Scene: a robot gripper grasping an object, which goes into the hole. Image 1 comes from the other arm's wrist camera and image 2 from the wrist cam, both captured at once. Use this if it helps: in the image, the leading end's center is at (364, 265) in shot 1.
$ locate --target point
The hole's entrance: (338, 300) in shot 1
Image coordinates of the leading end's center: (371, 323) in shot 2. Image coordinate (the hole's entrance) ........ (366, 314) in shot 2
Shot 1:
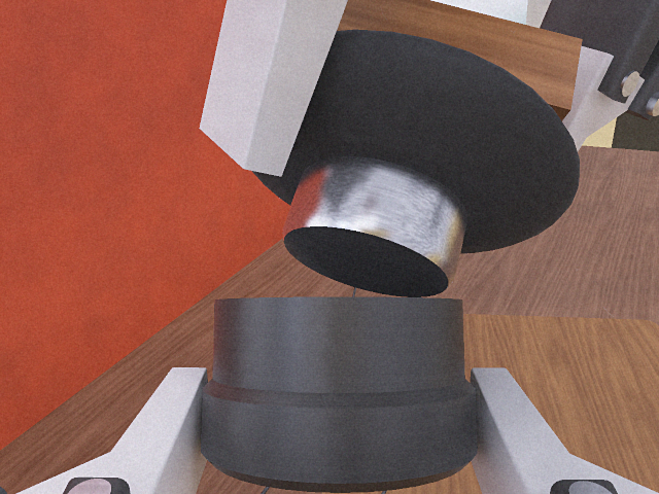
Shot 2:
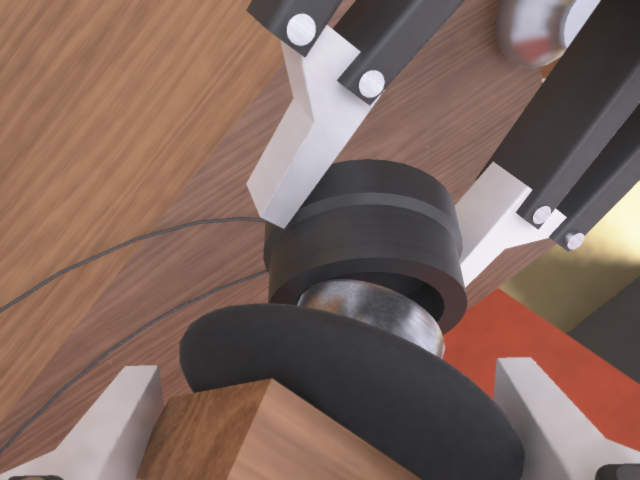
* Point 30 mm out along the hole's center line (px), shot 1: (337, 125)
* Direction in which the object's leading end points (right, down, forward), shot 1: [-0.28, 0.90, -0.34]
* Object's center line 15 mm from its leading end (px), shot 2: (345, 396)
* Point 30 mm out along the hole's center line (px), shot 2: (378, 472)
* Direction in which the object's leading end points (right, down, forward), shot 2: [0.35, -0.74, 0.57]
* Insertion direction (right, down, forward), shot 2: [-0.01, -0.80, 0.60]
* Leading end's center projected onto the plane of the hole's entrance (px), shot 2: (368, 298)
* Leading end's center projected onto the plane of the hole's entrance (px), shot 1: (364, 299)
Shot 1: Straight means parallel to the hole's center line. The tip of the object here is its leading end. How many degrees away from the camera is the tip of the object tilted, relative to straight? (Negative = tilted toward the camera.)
-14.0°
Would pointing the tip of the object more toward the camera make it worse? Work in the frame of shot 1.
Yes
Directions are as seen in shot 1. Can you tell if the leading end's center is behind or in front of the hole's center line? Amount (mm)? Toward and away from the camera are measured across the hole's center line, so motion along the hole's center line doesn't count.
5 mm in front
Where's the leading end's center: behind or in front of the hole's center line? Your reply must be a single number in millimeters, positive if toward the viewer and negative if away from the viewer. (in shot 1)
+5
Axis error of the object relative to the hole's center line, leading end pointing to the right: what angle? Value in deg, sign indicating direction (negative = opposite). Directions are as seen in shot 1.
-15.9
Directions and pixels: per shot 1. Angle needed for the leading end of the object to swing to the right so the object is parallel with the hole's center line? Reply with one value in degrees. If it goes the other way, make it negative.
+15.9
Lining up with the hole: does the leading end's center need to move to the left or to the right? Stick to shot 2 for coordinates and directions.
Left
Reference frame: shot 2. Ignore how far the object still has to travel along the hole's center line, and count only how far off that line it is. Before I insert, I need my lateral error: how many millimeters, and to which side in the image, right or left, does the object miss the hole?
1 mm, right
